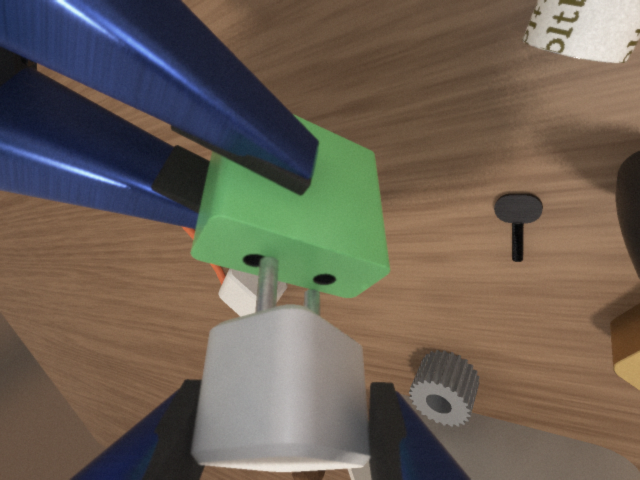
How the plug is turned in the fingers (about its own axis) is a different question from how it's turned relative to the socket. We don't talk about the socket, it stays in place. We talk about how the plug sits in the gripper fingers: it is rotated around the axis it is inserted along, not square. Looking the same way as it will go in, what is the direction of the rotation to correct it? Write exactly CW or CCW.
CW
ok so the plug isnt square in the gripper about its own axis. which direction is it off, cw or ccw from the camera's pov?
ccw
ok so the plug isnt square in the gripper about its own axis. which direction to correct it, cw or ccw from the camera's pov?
cw
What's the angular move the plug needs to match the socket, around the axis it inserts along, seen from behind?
29 degrees counterclockwise
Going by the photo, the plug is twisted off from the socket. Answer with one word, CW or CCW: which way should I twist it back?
CCW
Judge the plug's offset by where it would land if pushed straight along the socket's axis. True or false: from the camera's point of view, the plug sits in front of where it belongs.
False
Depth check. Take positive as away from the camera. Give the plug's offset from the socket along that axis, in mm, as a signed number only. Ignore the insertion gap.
+2.0
